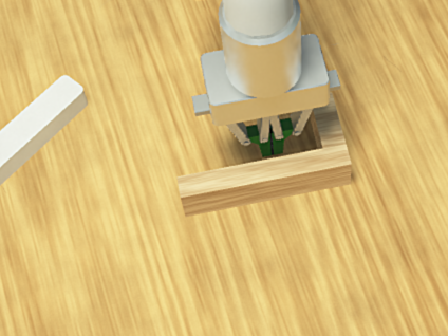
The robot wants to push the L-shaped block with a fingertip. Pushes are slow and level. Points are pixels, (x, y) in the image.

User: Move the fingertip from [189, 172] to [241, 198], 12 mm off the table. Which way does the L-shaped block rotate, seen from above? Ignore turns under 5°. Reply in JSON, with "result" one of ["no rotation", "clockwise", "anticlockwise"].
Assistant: {"result": "anticlockwise"}
